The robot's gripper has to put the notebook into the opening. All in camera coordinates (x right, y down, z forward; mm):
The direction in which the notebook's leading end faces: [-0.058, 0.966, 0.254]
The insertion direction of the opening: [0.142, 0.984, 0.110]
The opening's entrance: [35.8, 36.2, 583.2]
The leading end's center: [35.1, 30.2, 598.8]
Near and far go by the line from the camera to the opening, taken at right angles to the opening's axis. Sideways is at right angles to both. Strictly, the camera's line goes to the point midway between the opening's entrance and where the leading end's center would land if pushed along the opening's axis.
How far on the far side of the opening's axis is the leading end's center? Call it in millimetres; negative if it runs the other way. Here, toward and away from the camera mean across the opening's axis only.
+16
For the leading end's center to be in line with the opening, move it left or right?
right
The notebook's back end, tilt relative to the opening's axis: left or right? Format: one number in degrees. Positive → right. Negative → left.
+12
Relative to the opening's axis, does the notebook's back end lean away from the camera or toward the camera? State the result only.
toward
